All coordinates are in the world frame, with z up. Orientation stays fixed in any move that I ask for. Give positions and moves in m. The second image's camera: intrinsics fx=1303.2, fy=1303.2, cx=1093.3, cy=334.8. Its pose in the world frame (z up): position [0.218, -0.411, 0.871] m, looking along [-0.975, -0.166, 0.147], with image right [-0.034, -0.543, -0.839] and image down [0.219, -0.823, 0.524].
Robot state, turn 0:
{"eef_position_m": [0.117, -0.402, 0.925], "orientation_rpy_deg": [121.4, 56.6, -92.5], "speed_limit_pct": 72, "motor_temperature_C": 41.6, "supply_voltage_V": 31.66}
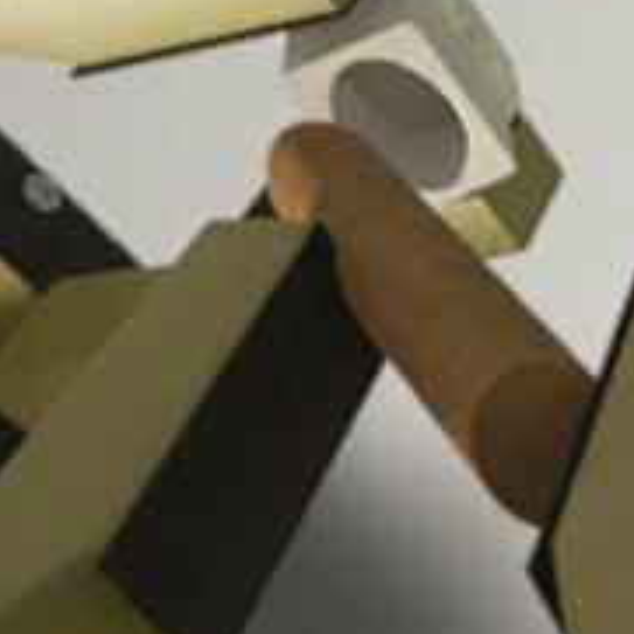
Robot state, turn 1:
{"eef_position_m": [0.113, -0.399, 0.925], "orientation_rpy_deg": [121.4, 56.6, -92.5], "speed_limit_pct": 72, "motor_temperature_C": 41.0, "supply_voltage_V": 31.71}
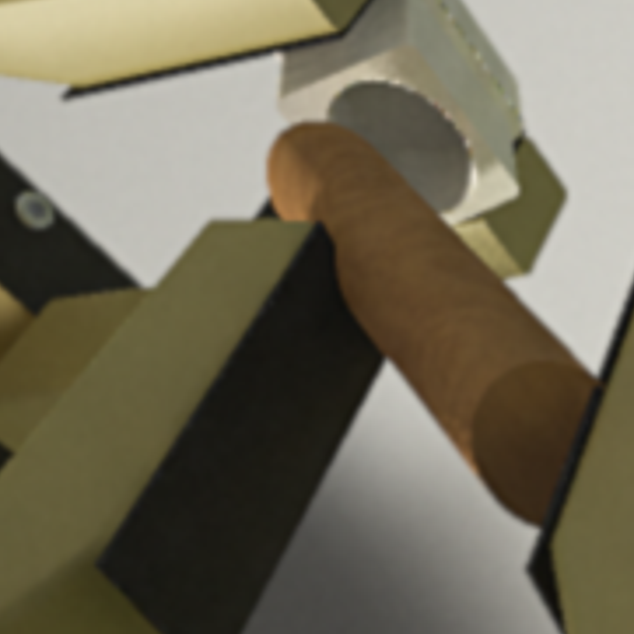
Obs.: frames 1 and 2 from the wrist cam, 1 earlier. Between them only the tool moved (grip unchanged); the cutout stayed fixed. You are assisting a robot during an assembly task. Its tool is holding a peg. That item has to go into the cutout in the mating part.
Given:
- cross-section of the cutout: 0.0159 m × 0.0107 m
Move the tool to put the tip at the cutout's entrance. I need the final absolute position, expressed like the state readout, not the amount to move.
[0.108, -0.398, 0.920]

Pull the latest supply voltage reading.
31.71 V

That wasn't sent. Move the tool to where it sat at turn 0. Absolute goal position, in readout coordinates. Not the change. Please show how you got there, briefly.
Now at [0.113, -0.399, 0.925]
Move by [0.004, -0.003, 0.000]
x: 0.113 + 0.004 = 0.117
y: -0.399 - 0.003 = -0.402
z: 0.925 + 0.000 = 0.925
Final answer: [0.117, -0.402, 0.925]
